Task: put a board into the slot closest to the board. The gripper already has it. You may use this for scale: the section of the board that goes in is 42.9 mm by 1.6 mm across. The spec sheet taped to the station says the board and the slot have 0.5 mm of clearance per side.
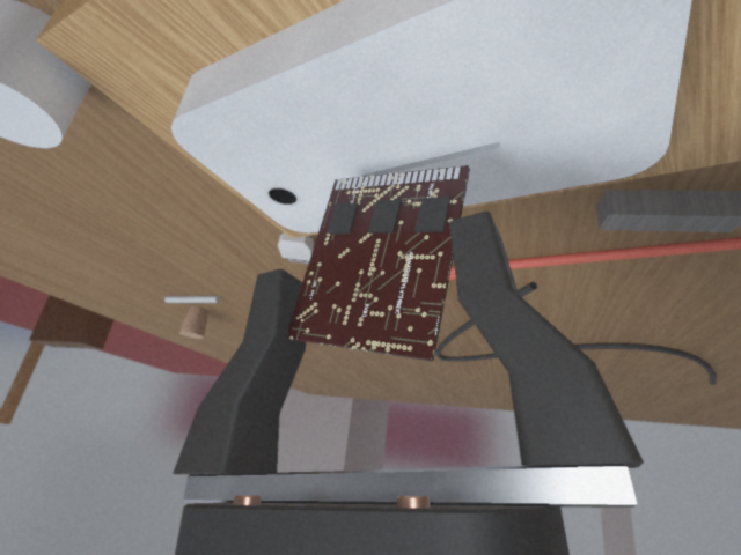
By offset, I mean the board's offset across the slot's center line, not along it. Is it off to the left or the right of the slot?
left
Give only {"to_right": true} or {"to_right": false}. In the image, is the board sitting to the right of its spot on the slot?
{"to_right": false}
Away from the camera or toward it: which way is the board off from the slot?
toward
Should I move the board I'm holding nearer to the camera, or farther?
I should move it farther.
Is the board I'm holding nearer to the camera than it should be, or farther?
It's nearer than it should be.
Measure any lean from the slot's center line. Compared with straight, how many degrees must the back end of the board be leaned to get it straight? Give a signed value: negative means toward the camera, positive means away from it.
-4°
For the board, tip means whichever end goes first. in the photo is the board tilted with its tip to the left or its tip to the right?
right
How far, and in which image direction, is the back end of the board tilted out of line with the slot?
7° to the left
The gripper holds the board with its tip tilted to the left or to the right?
The tip is tilted to the right.
